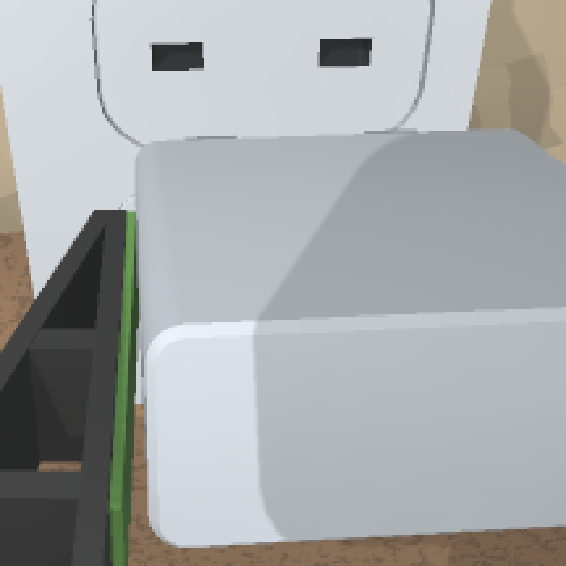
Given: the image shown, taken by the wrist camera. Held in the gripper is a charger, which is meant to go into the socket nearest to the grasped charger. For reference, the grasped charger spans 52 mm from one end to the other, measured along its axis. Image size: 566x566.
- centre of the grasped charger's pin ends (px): [299, 147]

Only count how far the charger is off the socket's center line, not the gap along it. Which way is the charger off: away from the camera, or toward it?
away

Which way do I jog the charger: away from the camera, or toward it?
toward
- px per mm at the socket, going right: 7.6
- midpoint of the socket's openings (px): [261, 54]

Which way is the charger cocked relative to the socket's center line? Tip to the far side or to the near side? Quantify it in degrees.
23° to the far side

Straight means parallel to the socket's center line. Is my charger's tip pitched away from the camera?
Yes.
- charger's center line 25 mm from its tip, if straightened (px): [332, 328]

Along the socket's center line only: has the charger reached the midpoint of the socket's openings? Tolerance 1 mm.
no
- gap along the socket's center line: 13 mm
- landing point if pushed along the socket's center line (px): [287, 81]
